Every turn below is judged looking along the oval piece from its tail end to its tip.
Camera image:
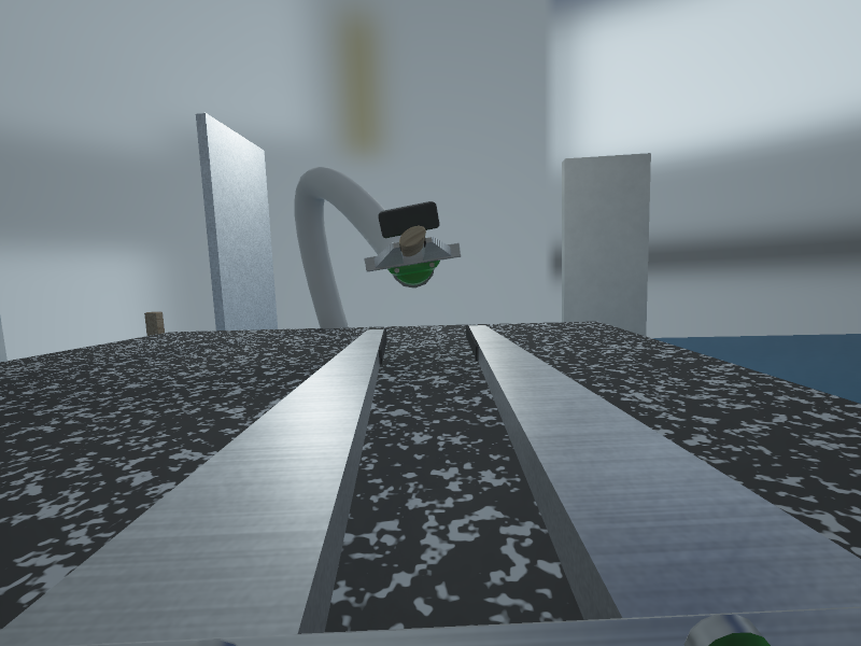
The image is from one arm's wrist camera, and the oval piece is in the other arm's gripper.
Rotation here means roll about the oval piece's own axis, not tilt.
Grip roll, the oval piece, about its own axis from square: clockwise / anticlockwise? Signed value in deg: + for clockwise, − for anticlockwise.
23
